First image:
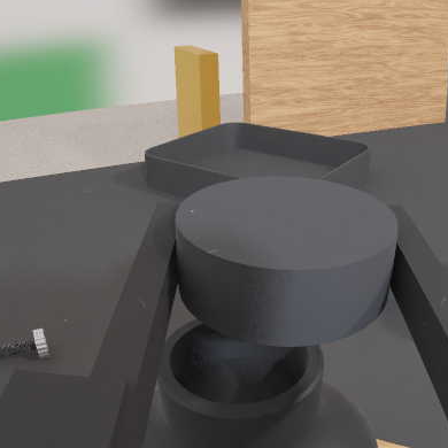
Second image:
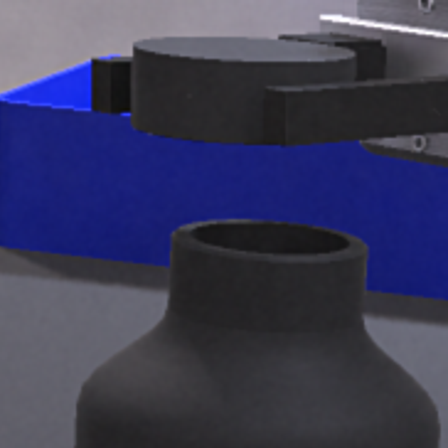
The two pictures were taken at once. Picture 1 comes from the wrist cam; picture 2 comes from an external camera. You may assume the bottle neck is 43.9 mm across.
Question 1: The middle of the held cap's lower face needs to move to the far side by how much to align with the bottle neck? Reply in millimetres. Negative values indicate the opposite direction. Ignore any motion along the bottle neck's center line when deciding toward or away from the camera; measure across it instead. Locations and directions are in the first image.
0

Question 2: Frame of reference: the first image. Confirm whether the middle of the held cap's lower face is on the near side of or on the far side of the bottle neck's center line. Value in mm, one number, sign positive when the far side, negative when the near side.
0

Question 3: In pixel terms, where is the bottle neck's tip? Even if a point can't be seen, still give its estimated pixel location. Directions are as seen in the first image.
[238, 356]

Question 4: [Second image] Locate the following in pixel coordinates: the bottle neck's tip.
[270, 238]

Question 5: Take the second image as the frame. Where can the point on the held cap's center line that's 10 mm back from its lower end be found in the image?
[243, 84]

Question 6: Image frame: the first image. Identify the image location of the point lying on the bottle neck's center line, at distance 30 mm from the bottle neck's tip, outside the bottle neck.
[234, 255]

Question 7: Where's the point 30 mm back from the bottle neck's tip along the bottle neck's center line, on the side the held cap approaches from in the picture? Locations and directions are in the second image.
[278, 103]

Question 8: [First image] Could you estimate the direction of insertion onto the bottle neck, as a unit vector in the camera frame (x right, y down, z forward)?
[0.02, 0.94, 0.33]

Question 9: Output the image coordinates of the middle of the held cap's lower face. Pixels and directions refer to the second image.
[242, 129]

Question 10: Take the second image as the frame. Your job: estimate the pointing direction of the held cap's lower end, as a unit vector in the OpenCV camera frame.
[-0.05, 0.96, 0.27]

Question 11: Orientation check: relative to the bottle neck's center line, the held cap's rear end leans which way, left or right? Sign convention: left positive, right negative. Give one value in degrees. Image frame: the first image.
-2

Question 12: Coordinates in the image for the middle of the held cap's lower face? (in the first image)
[283, 282]

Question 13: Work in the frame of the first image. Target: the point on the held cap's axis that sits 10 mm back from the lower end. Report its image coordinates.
[285, 245]

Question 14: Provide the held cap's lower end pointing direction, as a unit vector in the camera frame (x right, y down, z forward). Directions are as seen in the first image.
[-0.02, 0.94, 0.33]

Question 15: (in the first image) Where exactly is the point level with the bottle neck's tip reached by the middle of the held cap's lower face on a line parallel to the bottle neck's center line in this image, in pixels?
[282, 355]

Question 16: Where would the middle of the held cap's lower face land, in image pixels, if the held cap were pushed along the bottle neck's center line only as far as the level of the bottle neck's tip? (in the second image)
[236, 228]

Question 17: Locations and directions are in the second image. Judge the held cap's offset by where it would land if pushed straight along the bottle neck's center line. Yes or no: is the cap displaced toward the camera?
No

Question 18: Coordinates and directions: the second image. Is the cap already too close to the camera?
No
